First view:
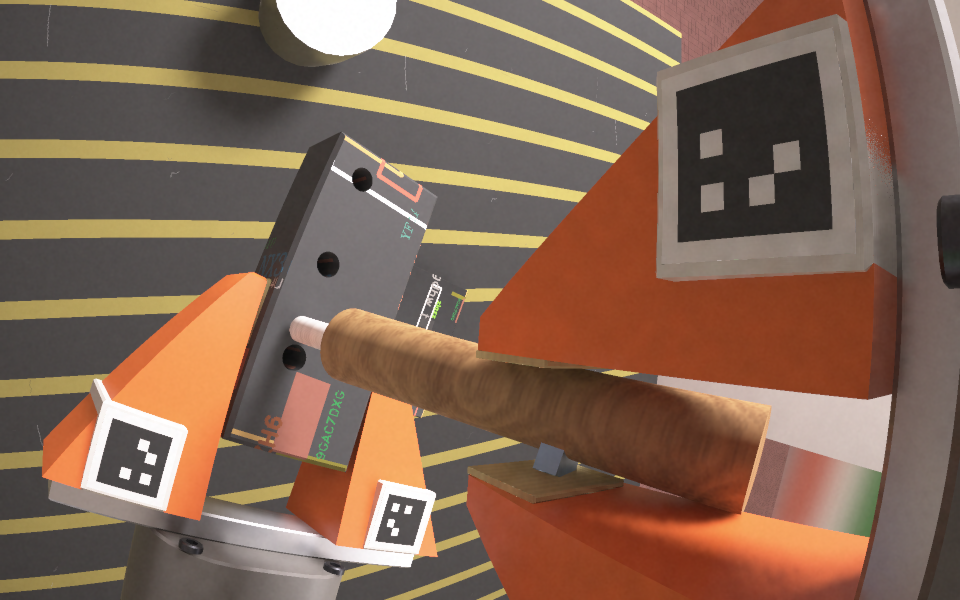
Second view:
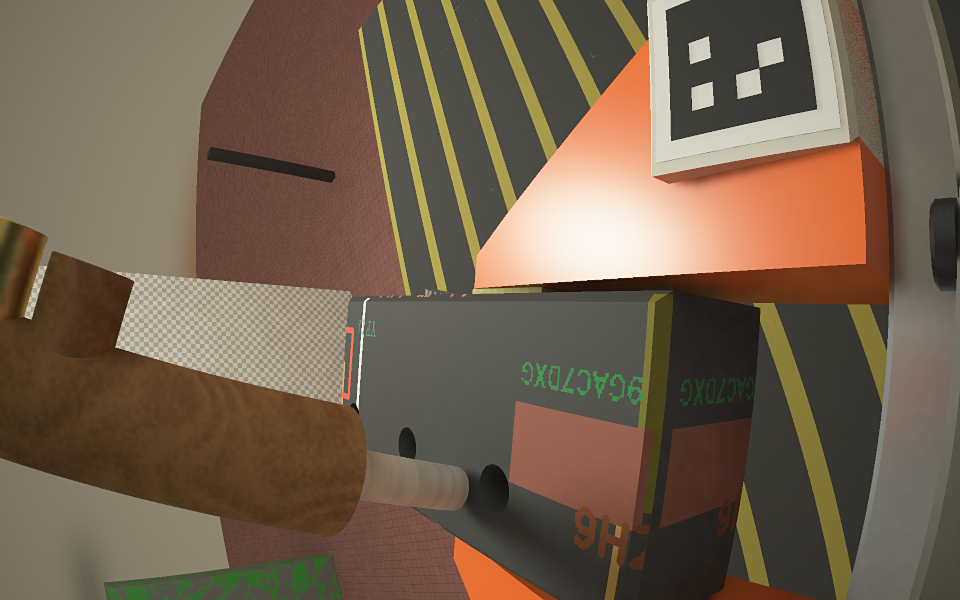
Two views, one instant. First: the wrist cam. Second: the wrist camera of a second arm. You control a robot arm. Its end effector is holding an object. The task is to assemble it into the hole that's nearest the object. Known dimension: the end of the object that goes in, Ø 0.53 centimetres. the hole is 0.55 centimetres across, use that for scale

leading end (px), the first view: (299, 328)
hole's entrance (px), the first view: (294, 357)
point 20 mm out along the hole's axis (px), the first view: (342, 369)
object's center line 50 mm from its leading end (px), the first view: (508, 394)
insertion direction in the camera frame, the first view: [-0.70, -0.02, 0.72]
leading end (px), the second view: (455, 488)
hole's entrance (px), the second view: (493, 488)
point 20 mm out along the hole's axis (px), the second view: (313, 505)
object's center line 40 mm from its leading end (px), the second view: (89, 412)
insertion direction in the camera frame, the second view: [0.82, 0.09, 0.56]
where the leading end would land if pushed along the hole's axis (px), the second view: (463, 487)
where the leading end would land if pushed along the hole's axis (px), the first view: (297, 328)

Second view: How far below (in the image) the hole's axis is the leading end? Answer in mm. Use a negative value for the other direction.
-0.5

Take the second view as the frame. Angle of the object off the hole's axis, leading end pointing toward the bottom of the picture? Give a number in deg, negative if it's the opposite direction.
11

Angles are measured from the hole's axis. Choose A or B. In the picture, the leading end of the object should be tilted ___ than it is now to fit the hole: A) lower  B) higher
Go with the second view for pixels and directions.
B

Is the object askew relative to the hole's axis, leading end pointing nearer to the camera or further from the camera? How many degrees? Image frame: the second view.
further, 8°

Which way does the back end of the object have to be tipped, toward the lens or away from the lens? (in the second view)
Away from the lens

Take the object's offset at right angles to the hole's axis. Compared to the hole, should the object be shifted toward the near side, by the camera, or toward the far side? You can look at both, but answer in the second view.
Toward the near side, 6.0 mm.

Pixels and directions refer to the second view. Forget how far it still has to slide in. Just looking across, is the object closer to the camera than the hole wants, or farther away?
farther away

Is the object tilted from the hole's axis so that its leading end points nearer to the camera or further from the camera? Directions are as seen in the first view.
nearer

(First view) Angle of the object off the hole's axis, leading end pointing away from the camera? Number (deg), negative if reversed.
-12
